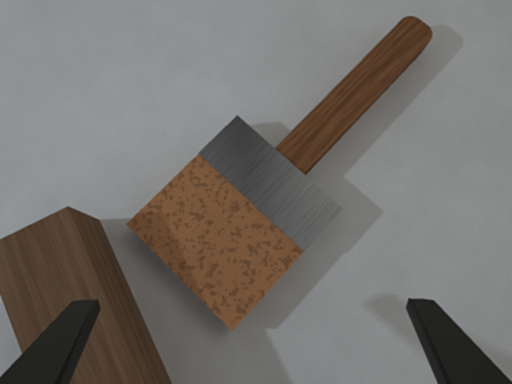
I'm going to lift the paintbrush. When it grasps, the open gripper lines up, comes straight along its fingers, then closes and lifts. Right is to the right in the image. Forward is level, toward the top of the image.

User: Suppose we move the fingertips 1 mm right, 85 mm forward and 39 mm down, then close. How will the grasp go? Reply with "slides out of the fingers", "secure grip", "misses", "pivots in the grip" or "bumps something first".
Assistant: misses
